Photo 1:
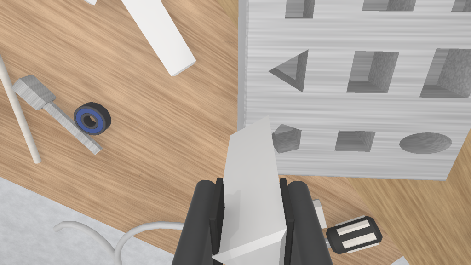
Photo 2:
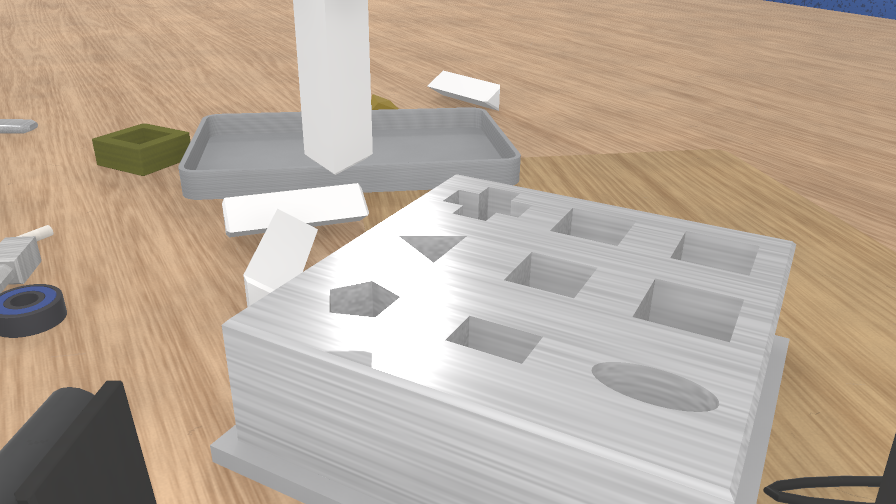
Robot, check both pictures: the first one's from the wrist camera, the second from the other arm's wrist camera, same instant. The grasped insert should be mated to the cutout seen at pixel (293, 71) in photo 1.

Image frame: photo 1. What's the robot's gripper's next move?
Move the grasped insert 23.3 mm right and 14.0 mm towards the camera. Then slide it straight in.
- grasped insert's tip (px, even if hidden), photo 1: (255, 134)
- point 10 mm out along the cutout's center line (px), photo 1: (296, 76)
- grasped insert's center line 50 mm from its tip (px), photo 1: (258, 226)
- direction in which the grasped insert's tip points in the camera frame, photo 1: [0.06, -0.45, 0.89]
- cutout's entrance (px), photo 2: (433, 244)
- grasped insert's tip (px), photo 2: (337, 164)
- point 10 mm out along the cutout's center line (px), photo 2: (433, 213)
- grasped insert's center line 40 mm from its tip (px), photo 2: (329, 7)
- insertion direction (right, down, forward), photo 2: [-0.02, 0.90, 0.44]
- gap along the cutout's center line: 27.7 mm
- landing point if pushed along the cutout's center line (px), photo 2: (342, 257)
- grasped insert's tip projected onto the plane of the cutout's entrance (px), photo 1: (254, 109)

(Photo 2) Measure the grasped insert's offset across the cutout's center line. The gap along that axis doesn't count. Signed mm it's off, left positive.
26.2 mm

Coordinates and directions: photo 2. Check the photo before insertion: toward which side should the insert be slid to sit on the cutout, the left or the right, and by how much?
The right, 26.2 mm
